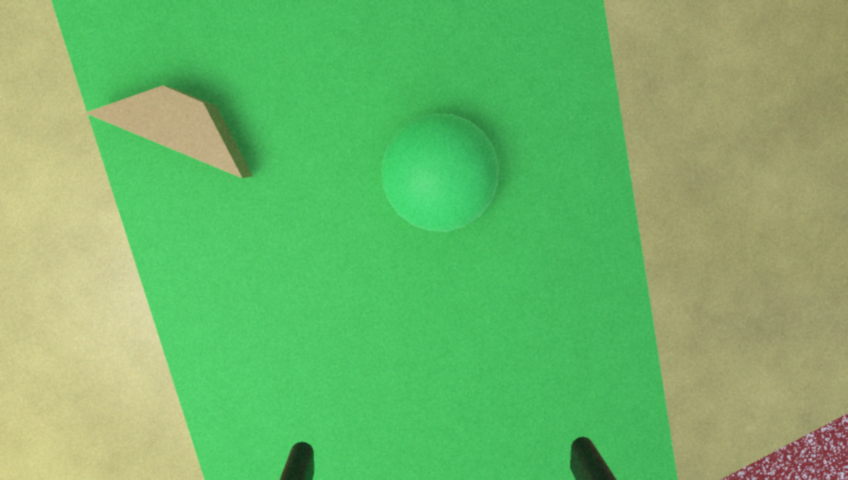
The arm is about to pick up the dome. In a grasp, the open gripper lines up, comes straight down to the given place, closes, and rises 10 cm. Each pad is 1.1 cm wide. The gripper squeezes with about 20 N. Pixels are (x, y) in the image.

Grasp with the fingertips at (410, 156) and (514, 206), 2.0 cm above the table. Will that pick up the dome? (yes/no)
no
